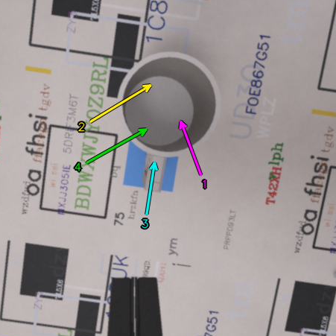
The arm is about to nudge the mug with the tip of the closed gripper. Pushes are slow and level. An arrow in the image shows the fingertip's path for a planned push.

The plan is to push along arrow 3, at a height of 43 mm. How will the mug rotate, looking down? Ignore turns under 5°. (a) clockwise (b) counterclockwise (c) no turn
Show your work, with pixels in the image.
The push goes from (146, 213) to (154, 163).
In the image, it goes mostly up.
The center of mass is at (161, 117).
The push's line passes through the center of mass.
Pushing up, through the center of mass, slides it with almost no turn.
Answer: c
